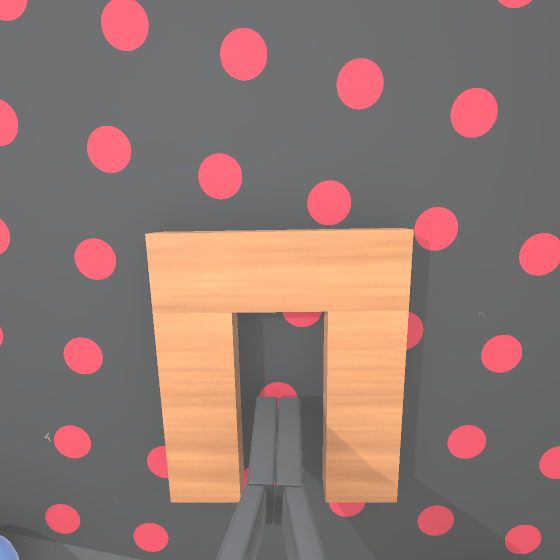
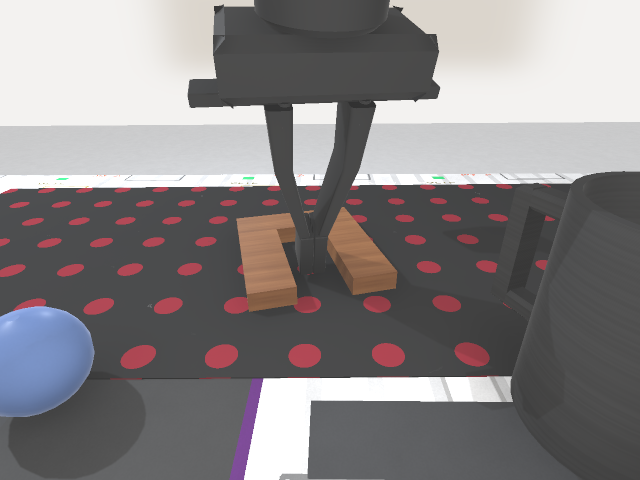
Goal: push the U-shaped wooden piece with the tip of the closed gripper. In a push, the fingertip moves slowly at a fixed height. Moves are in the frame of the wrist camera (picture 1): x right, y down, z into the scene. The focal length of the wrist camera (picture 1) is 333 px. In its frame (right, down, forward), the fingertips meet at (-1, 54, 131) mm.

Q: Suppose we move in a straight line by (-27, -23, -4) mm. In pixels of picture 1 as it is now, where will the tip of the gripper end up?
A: (205, 362)

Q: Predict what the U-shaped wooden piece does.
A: It slides, and turns clockwise by about 15° (seen from above).
